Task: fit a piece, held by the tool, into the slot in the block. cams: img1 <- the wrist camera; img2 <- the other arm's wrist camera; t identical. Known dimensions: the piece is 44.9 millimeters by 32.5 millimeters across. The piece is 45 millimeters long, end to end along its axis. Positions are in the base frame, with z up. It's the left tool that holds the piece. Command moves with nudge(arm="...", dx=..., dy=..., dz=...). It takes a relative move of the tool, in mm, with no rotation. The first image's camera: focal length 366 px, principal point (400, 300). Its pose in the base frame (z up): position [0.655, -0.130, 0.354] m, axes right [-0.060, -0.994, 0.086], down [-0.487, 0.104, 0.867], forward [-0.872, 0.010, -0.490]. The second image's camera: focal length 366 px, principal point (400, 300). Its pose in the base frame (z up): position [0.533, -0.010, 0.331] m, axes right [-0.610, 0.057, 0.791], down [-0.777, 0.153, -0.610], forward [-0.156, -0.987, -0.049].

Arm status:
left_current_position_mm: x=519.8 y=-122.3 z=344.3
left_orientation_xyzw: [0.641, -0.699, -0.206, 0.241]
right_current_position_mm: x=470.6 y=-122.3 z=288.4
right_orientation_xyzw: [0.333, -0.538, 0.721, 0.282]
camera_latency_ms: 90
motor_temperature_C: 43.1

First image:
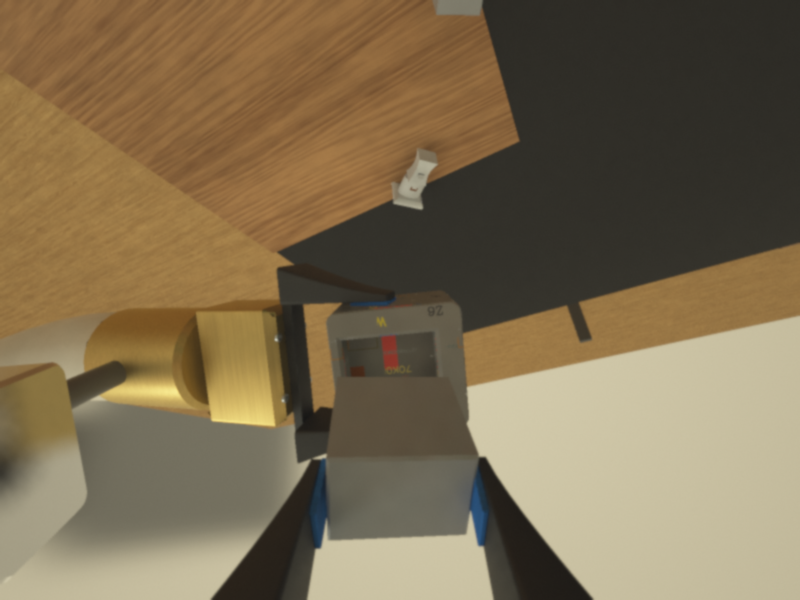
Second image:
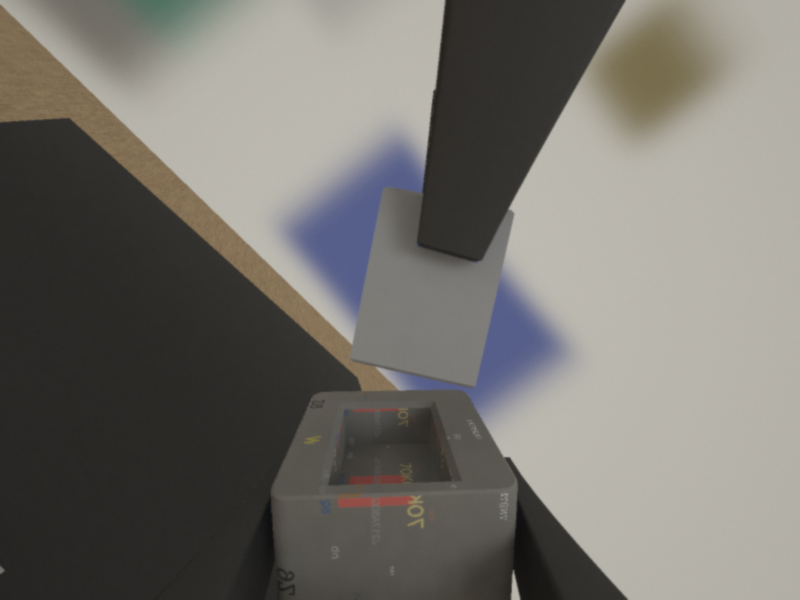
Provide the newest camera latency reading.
90 ms

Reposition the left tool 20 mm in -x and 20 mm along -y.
nudge(arm="left", dx=-20.0, dy=-20.0, dz=0.0)
